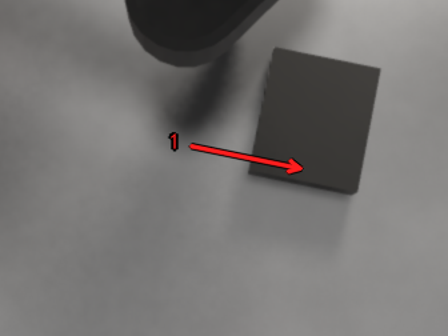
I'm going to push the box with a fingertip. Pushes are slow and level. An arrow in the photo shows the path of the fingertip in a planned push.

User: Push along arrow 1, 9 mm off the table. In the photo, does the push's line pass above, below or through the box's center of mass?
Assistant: Below it

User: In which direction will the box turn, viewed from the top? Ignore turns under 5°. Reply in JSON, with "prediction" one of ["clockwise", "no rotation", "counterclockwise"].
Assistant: {"prediction": "counterclockwise"}
